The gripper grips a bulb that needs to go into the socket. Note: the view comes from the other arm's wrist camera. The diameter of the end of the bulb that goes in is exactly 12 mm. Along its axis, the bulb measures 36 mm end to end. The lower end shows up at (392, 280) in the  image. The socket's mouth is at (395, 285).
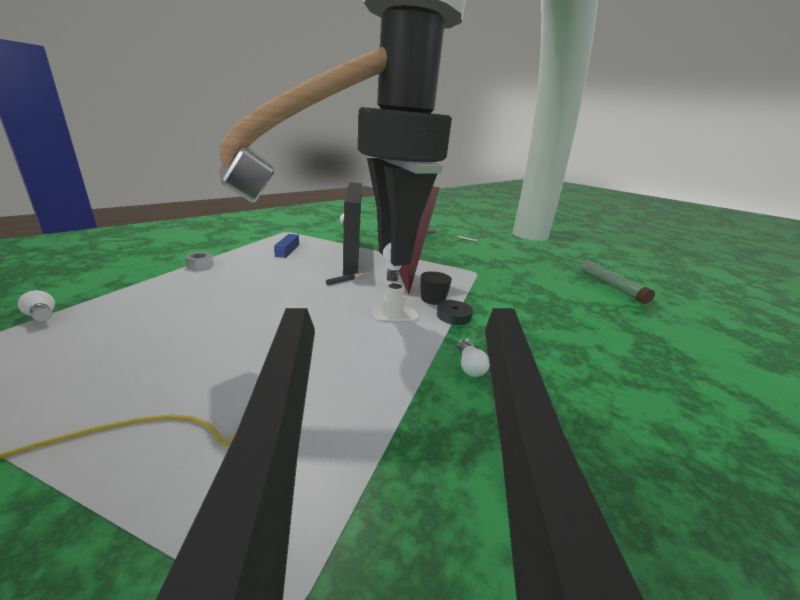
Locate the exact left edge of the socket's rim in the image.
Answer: (388, 285)
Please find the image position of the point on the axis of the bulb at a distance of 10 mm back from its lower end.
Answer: (393, 270)
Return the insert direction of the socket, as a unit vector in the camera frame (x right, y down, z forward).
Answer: [-0.09, 0.89, 0.44]
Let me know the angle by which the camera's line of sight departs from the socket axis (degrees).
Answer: 66°
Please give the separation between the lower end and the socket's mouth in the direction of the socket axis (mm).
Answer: 6.8 mm
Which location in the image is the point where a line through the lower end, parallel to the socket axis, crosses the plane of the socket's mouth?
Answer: (391, 286)
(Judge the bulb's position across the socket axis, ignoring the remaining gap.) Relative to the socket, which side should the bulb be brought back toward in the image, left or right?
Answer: Right
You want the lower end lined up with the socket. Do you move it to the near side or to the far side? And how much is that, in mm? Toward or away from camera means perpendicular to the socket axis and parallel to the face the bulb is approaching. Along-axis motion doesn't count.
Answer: Unclear from this view: probably between 4.0 mm to the near side and 7.0 mm to the far side. A closer look or another angle would help.
